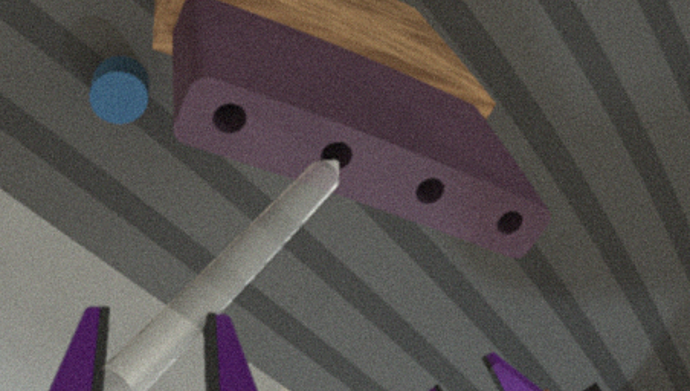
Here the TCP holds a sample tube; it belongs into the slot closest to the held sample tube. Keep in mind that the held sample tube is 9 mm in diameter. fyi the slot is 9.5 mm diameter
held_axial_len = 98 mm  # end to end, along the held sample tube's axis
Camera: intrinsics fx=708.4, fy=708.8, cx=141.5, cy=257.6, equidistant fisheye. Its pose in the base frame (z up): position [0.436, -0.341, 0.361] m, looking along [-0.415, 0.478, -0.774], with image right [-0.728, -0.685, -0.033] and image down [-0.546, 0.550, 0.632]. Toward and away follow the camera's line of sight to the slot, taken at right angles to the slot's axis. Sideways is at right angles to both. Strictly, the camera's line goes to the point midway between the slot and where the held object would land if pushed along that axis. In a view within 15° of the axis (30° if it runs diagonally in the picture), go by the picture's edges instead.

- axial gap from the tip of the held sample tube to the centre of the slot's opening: 7 mm
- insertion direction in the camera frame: [0.03, -0.63, 0.77]
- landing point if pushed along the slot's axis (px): (330, 150)
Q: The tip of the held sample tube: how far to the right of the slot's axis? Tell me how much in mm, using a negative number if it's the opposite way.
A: -1
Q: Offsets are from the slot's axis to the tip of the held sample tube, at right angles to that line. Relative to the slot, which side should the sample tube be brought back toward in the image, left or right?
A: Right
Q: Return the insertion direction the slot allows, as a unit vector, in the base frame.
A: [0.00, 0.00, -1.00]
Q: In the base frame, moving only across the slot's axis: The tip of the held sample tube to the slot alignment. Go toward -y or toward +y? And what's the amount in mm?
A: 0 mm
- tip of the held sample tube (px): (335, 163)
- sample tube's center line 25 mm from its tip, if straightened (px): (354, 216)
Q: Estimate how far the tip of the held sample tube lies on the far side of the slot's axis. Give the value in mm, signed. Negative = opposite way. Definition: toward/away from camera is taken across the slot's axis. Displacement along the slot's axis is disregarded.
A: -3
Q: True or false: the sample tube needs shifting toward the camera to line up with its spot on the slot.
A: False
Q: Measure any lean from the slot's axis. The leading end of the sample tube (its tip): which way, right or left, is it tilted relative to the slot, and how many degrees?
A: Right, 31°
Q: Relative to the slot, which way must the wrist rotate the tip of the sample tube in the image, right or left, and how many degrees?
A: Left, 31 degrees
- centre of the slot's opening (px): (336, 156)
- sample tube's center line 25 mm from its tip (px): (295, 205)
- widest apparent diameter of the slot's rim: 32 px
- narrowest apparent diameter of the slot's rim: 27 px
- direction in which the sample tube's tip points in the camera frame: [0.60, -0.52, 0.61]
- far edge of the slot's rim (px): (341, 168)
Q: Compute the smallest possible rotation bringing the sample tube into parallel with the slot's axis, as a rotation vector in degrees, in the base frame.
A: [25, -25, 0]
